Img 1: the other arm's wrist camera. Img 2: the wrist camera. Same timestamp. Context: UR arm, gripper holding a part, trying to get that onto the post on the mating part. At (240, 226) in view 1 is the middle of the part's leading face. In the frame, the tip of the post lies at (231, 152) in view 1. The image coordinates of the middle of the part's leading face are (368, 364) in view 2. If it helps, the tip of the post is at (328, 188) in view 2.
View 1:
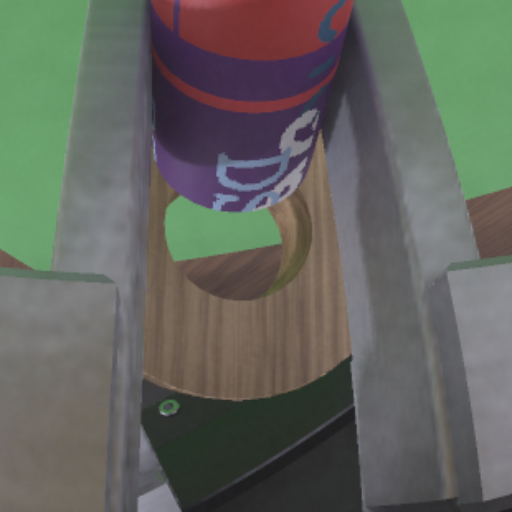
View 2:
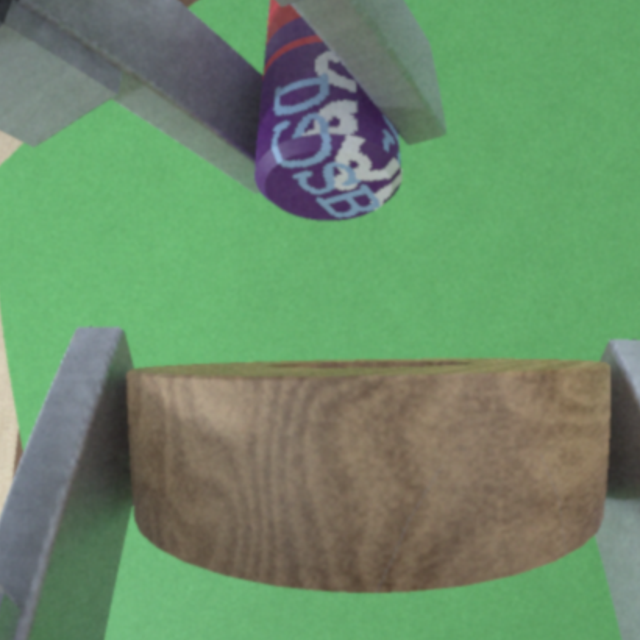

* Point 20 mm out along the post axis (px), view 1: (220, 232)
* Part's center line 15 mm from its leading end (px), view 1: (220, 245)
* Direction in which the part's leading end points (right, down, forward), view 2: [-0.02, -1.00, -0.02]
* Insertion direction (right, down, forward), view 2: [0.03, -0.95, 0.30]
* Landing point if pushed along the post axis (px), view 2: (364, 194)
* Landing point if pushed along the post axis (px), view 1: (258, 131)
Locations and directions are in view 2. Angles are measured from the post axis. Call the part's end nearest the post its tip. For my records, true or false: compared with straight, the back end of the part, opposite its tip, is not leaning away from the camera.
False
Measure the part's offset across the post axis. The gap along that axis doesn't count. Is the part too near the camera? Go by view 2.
No
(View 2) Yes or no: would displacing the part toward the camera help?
Yes
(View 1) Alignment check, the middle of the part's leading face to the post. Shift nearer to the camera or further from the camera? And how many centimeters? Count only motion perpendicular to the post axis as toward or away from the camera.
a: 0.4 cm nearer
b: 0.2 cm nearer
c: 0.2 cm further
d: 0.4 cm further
a
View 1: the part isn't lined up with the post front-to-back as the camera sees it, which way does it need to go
forward, toward the camera
